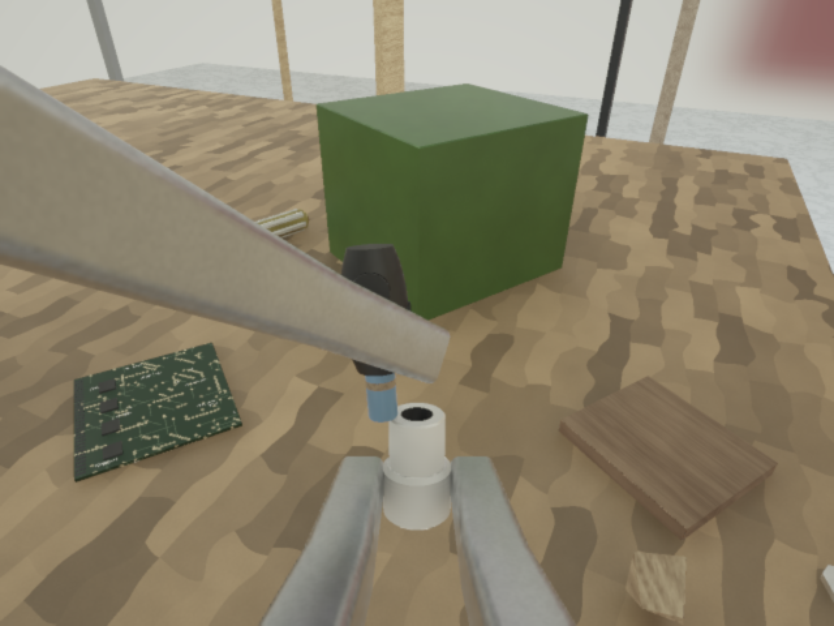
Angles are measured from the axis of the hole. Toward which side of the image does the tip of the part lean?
Right

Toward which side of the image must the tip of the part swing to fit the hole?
Left

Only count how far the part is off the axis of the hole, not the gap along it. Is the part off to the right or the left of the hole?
It's off to the left.

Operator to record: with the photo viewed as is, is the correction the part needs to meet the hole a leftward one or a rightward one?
Rightward

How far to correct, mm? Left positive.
-7.1 mm

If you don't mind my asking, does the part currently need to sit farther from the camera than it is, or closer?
farther

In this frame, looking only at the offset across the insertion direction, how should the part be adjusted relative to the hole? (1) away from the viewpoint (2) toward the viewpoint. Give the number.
1
